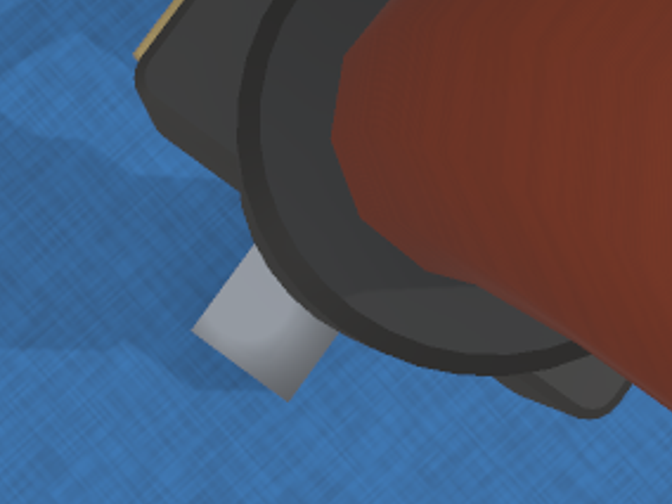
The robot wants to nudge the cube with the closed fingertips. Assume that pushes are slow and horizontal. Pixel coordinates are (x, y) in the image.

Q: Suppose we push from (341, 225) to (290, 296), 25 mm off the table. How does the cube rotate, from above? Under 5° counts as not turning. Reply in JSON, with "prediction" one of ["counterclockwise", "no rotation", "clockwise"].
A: {"prediction": "no rotation"}
